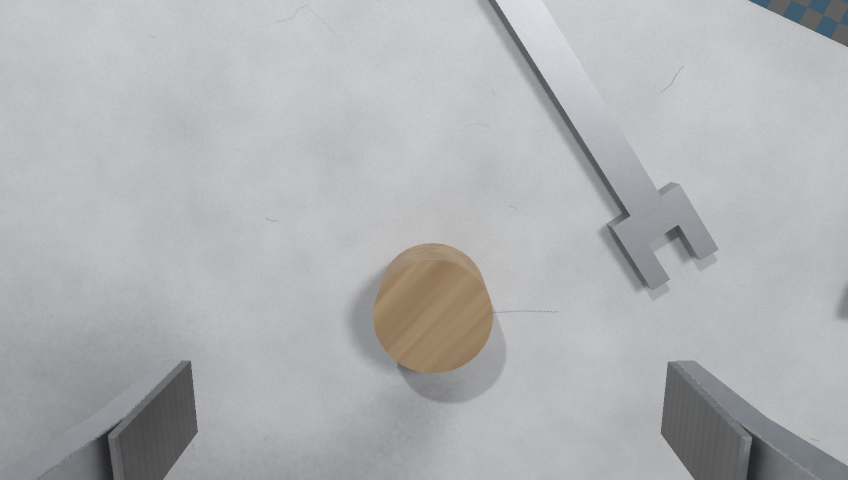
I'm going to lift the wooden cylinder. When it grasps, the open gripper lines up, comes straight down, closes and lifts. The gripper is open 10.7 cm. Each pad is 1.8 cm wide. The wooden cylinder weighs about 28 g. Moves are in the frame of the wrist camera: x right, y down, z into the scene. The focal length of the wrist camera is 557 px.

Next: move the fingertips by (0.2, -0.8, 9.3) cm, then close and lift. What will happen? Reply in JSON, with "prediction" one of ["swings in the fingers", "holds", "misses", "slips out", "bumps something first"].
{"prediction": "holds"}
